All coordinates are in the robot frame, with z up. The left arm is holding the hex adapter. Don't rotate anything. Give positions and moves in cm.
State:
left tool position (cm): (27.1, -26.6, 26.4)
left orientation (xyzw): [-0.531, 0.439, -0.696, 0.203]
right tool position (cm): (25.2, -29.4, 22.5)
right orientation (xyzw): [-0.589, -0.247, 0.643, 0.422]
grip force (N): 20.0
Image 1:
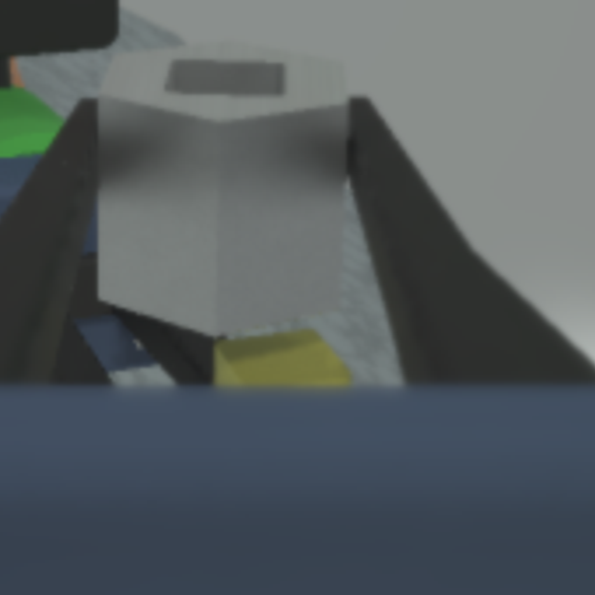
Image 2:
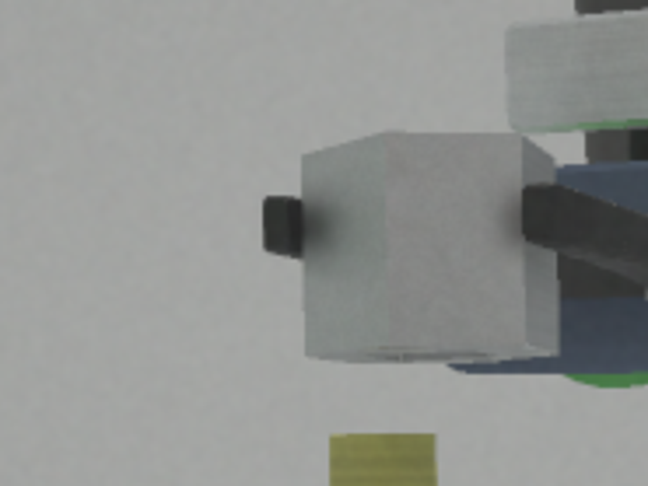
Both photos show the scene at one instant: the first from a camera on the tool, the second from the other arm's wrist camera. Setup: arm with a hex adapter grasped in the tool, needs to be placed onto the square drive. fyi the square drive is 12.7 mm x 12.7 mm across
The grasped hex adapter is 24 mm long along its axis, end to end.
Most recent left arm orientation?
[-0.531, 0.439, -0.696, 0.203]
